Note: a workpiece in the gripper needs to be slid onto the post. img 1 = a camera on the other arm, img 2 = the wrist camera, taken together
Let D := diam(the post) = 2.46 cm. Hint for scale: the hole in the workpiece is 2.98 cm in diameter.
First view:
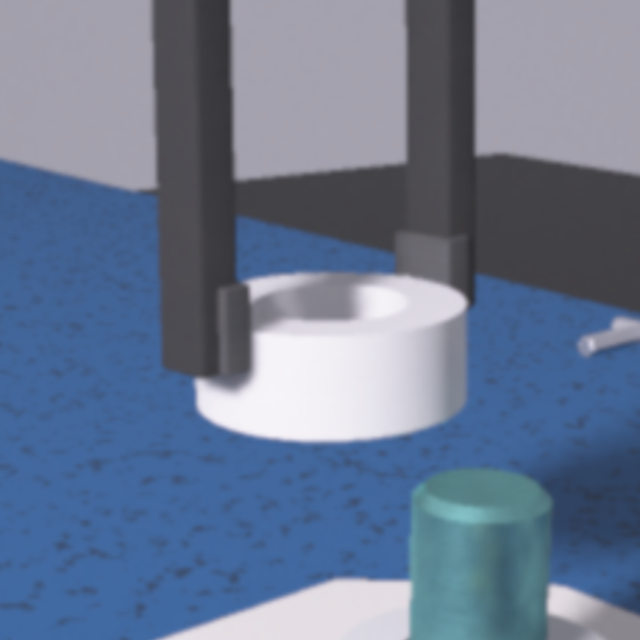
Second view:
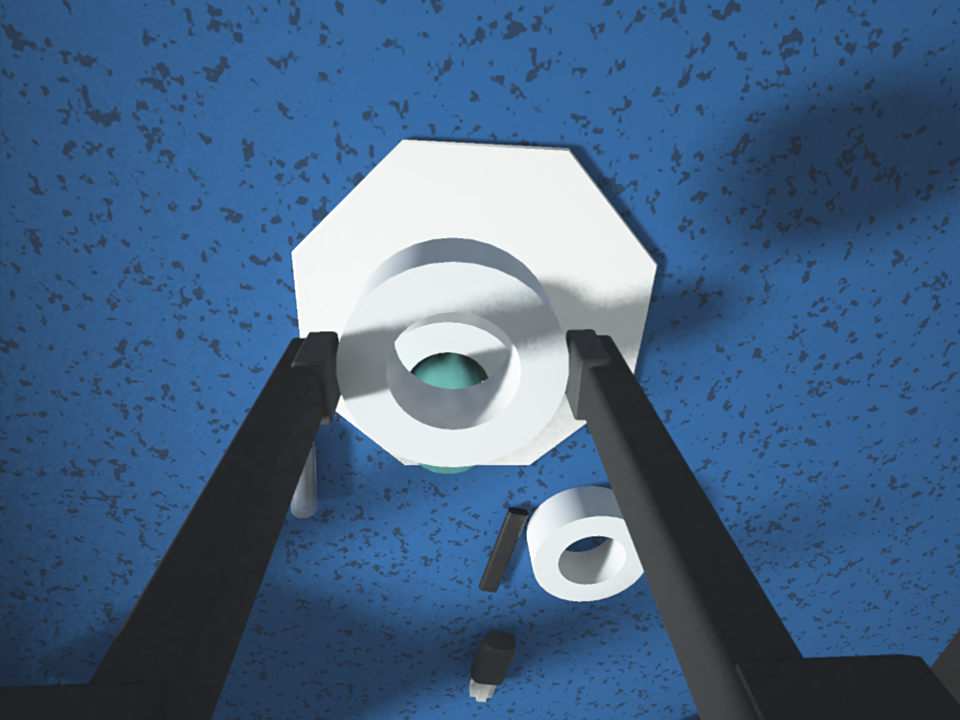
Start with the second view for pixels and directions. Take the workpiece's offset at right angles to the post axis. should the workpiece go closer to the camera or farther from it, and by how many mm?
farther from the camera, 39 mm
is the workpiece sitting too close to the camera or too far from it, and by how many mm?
too close to the camera, 39 mm
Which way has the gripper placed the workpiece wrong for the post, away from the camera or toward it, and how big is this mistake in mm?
Toward the camera, 39 mm.
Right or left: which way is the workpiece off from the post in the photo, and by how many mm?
Right, 3 mm
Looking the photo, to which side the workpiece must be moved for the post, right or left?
Left
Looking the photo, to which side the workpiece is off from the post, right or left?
Right
